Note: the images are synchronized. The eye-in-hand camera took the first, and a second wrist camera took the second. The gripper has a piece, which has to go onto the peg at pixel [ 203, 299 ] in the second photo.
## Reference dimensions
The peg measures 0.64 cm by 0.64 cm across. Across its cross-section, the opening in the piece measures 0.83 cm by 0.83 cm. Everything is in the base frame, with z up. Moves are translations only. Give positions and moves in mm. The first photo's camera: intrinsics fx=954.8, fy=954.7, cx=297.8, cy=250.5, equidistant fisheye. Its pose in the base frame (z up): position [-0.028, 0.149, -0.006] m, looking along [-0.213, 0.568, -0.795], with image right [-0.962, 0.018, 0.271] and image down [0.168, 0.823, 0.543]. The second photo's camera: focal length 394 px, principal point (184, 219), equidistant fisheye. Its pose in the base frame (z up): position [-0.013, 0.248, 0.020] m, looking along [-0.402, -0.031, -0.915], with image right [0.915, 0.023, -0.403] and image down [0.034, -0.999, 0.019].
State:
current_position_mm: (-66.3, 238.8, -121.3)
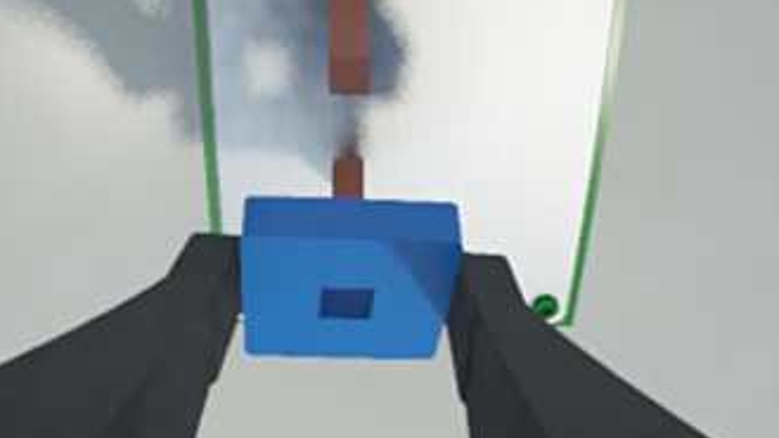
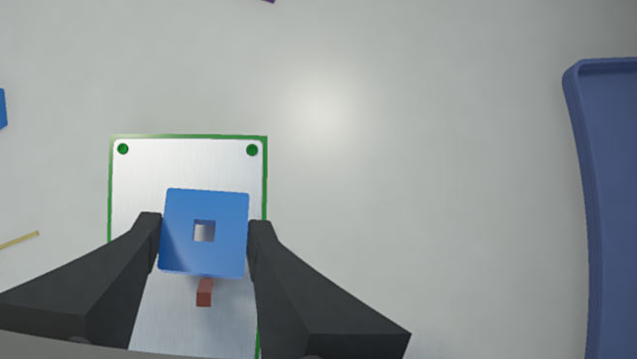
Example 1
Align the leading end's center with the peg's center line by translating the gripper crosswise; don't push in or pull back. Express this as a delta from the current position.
(-0.3, -28.1, 0.1)
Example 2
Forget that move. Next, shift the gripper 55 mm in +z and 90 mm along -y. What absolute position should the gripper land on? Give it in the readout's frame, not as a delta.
(-66.3, 148.8, -66.3)
